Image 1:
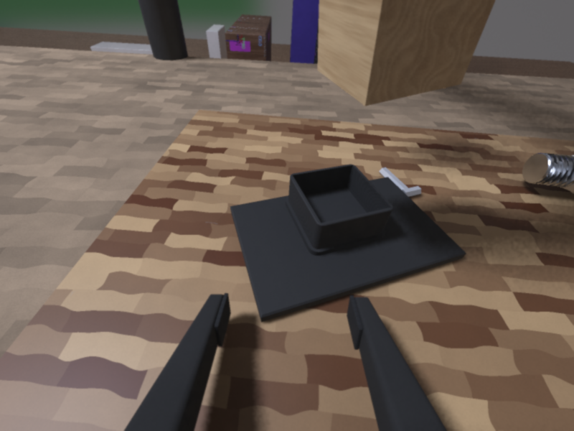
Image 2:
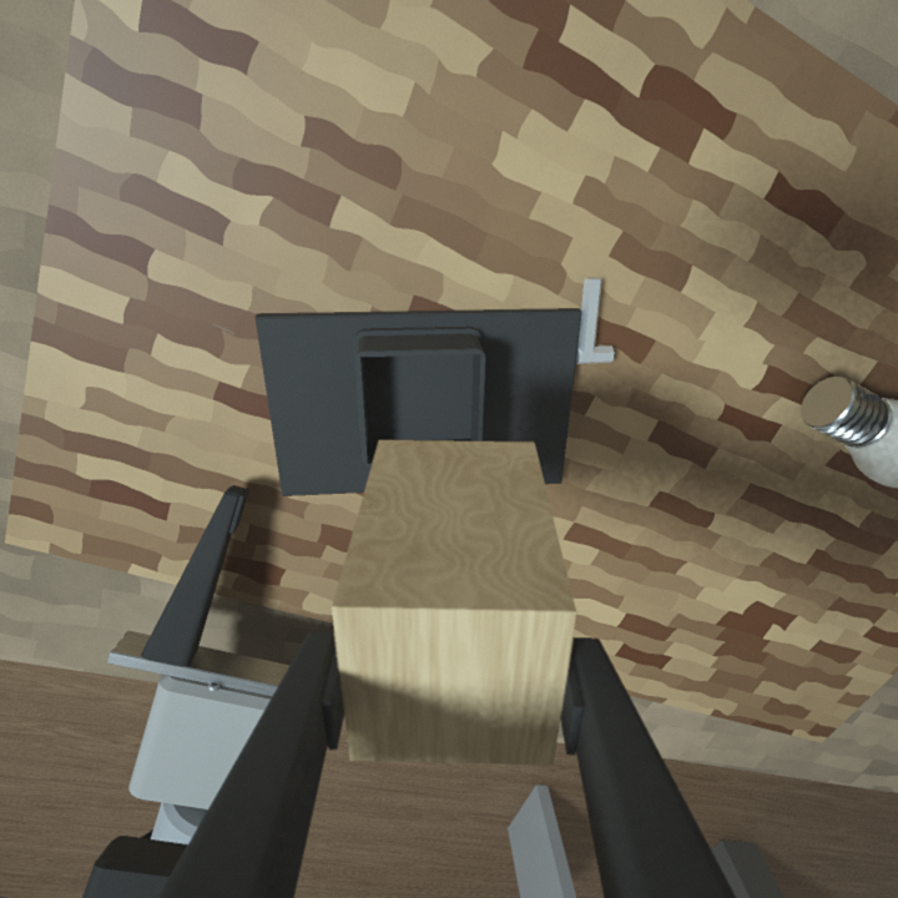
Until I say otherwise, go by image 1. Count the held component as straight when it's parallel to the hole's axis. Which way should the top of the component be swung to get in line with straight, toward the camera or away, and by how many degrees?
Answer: Away from the camera, 4°

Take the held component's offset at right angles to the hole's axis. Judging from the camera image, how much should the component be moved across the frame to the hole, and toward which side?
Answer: 7 mm toward the left

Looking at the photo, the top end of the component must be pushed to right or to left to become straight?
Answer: right

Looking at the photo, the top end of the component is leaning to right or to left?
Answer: left
